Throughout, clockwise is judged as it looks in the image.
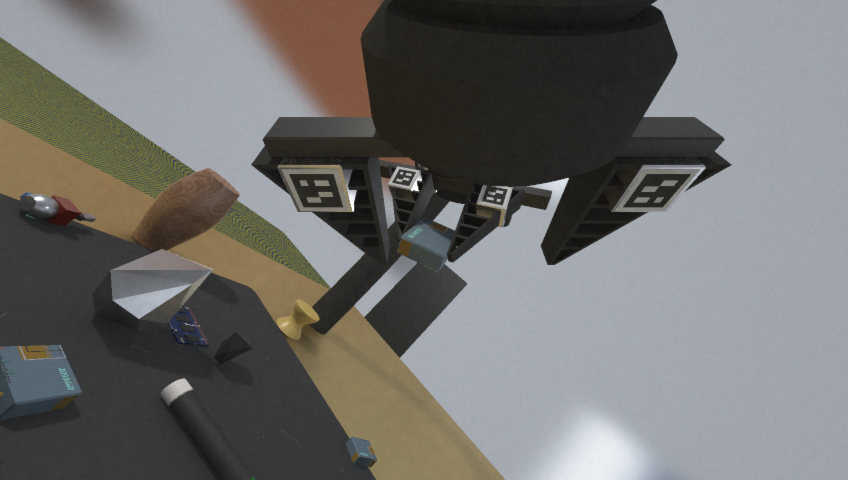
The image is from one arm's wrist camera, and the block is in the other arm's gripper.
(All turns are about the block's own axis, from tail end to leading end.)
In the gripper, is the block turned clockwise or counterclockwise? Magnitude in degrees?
11 degrees clockwise
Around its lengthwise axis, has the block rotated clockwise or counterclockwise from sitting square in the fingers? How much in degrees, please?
11 degrees clockwise
